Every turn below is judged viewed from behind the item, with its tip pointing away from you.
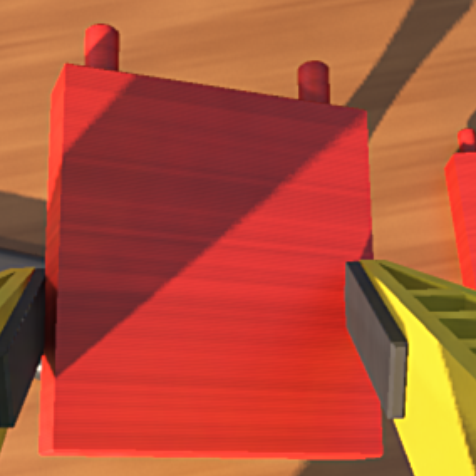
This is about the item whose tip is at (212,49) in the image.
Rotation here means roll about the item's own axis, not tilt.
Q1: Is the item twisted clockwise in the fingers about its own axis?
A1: yes
